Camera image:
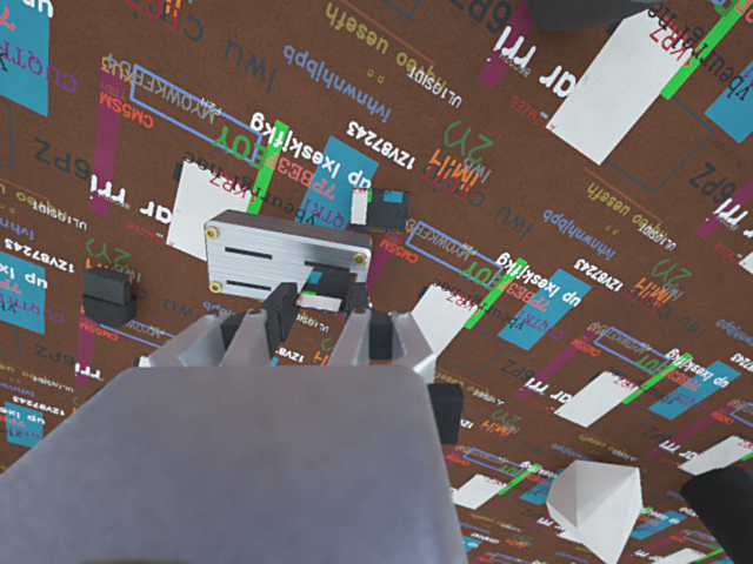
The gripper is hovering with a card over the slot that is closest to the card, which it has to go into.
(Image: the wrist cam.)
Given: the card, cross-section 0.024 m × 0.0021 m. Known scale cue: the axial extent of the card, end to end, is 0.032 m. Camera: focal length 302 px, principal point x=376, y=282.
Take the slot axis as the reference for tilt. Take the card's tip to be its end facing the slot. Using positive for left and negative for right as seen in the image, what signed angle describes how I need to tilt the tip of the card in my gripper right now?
4°
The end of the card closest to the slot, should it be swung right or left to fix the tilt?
It should be swung left.
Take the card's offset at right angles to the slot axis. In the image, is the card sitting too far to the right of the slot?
Yes
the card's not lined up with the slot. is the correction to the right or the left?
to the left
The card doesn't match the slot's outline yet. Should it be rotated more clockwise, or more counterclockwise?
It should be rotated more clockwise.
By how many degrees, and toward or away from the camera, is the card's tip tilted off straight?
8 degrees, toward the camera.
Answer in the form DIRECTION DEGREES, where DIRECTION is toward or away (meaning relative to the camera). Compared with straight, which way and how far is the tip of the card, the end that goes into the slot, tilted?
toward 8
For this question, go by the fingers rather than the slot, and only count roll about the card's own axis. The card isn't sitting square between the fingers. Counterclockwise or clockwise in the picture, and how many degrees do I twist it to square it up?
Counterclockwise, 5°
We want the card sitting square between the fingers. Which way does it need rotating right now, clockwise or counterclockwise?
It needs rotating counterclockwise, by 5°.
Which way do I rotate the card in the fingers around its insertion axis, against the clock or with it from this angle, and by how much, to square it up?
Against the clock, 5°
